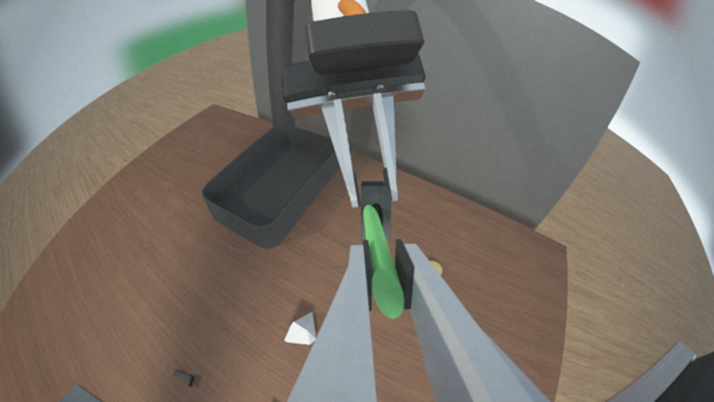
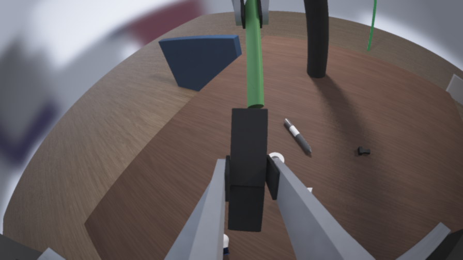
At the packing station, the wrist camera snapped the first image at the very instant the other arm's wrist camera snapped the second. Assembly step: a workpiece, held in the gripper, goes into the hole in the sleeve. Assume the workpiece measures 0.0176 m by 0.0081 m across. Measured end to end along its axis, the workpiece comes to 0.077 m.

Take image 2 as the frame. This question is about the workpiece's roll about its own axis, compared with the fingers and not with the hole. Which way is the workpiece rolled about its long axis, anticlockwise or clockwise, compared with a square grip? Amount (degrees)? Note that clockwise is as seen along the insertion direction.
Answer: Anticlockwise, 16.8 degrees

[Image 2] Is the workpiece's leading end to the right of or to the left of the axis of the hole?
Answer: Right

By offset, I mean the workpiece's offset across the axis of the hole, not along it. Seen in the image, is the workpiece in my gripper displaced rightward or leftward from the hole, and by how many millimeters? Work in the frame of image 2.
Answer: Rightward, 2.4 mm

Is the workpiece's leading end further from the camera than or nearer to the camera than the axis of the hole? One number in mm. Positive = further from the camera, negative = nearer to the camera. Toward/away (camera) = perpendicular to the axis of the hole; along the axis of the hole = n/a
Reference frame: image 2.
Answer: -0.1

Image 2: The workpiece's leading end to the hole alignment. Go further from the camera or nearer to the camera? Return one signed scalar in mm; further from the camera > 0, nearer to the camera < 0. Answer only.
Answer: 0.1

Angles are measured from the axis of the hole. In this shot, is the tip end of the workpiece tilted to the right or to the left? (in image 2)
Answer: It's tilted to the right.

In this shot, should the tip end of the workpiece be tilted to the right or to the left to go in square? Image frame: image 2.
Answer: It should be tilted to the left.

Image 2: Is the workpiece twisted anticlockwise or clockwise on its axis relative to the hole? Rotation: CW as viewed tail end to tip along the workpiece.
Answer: Anticlockwise

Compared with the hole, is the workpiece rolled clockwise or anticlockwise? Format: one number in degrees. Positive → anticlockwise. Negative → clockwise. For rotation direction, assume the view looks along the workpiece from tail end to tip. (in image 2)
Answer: 16.8

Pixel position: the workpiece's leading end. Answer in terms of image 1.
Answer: (371, 220)

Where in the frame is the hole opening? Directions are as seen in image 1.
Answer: (375, 218)

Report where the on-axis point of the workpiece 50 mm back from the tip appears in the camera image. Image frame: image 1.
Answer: (380, 256)

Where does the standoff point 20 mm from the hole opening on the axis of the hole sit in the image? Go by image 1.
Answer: (377, 229)

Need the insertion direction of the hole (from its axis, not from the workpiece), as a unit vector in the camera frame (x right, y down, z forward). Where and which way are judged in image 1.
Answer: [0.02, -0.20, 0.98]

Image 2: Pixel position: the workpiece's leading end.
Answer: (255, 107)

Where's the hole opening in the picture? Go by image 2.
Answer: (250, 112)

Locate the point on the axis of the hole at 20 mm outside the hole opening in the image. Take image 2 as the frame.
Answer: (251, 78)

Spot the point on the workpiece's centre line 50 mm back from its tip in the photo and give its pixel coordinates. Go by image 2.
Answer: (252, 31)

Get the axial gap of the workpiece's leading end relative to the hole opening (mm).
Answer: 3.0 mm

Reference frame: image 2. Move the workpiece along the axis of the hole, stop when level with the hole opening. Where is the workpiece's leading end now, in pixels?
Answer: (255, 112)

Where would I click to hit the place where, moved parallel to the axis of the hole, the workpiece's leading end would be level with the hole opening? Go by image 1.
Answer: (371, 218)

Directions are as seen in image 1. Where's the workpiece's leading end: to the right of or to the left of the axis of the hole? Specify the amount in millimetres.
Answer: Left, 2.3 mm

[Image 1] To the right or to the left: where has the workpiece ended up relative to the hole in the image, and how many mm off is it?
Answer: To the left, 2.3 mm
